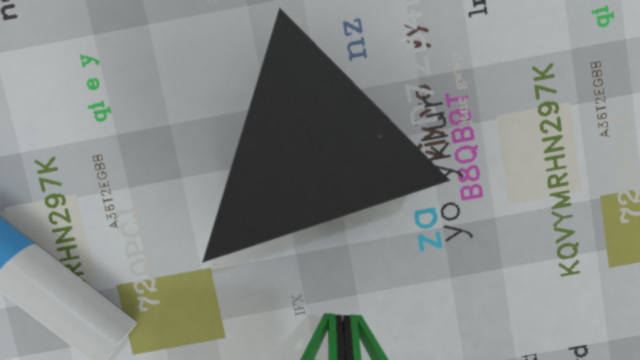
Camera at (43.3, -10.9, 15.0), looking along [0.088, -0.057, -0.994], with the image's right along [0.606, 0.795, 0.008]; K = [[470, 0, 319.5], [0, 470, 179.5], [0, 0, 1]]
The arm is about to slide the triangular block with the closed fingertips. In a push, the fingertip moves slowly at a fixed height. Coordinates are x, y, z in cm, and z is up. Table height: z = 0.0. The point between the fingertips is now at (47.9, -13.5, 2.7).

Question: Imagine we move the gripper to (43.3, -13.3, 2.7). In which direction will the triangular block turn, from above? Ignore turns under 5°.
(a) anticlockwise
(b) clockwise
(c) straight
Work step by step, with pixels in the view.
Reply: The push goes from (342, 320) to (243, 183).
In the view, it goes mostly up.
The center of mass is at (311, 149).
The push's line passes left of the center of mass.
Pushing up, left of the center of mass, turns it clockwise.
Answer: b
